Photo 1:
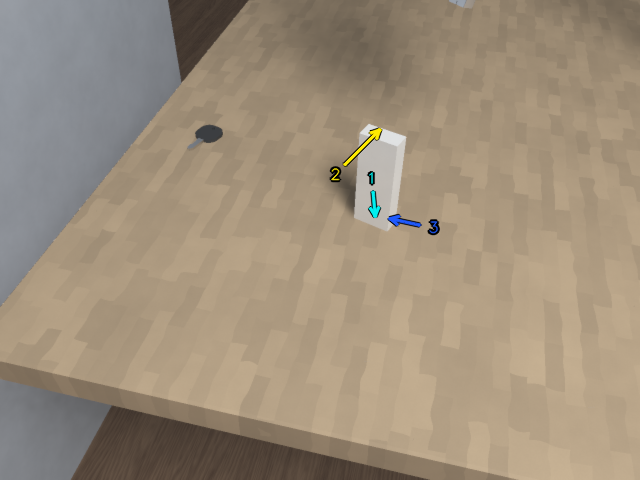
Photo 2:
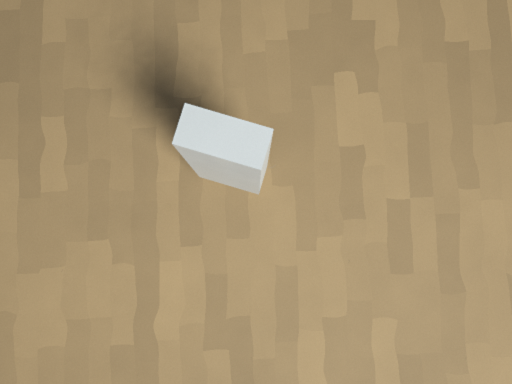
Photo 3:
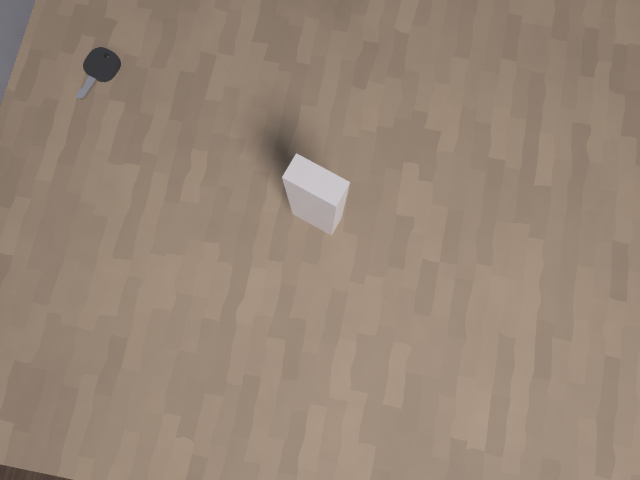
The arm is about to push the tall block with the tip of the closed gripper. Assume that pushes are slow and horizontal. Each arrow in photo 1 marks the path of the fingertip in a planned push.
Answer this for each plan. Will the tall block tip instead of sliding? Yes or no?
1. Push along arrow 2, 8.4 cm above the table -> Yes
